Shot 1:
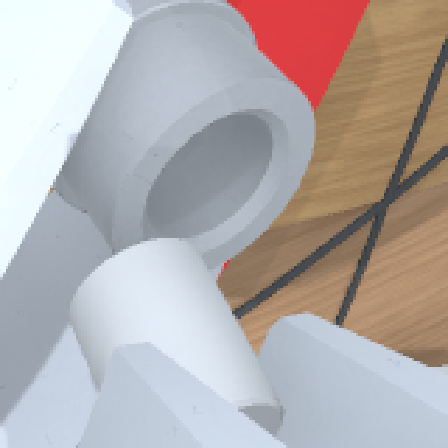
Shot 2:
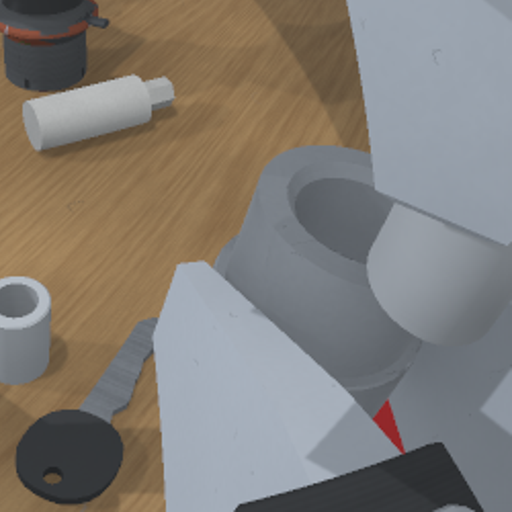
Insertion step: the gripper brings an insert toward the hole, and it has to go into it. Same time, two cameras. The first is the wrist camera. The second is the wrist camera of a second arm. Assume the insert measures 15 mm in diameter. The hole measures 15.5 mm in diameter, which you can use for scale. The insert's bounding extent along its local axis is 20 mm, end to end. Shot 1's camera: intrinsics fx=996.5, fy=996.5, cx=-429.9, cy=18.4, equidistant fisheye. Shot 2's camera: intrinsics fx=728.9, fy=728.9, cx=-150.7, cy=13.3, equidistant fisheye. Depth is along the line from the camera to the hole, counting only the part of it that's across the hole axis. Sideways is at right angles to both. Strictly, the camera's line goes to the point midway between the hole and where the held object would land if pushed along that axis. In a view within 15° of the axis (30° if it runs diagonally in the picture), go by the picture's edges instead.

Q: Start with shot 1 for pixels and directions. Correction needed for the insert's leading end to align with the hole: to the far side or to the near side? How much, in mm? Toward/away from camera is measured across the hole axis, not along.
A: near side, 3.1 mm
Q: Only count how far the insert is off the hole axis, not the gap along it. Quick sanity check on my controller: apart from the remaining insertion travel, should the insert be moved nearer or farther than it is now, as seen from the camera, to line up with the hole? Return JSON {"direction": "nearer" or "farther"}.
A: {"direction": "nearer"}
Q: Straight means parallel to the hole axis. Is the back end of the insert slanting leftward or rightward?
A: It slants leftward.
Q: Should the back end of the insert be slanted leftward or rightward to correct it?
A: It should be slanted rightward.
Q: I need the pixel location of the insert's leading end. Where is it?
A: x=136, y=291
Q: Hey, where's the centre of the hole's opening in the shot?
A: x=218, y=186
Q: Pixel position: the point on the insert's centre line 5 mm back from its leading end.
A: x=154, y=328
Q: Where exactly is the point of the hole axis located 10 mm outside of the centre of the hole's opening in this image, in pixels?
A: x=271, y=252
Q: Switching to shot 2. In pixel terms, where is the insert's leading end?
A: x=433, y=283
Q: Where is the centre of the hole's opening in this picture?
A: x=363, y=210
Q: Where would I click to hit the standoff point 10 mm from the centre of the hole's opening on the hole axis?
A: x=396, y=130
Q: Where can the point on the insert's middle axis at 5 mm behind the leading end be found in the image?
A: x=457, y=245
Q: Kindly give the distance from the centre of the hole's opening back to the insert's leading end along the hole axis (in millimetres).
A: 1.5 mm
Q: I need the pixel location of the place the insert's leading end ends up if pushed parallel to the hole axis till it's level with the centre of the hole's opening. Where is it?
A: x=427, y=294
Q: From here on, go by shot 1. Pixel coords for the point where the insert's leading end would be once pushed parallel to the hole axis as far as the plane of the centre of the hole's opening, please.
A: x=129, y=281
